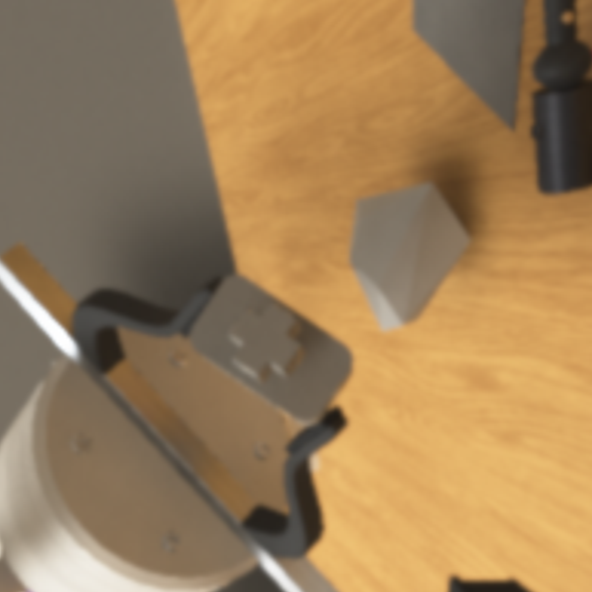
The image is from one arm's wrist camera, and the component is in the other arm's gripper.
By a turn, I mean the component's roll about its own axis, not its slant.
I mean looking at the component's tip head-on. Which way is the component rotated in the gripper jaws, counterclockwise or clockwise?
counterclockwise
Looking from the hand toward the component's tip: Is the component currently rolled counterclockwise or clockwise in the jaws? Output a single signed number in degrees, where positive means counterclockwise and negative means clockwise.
-13
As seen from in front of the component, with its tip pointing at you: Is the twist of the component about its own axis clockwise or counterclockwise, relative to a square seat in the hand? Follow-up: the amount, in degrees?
counterclockwise, 13°
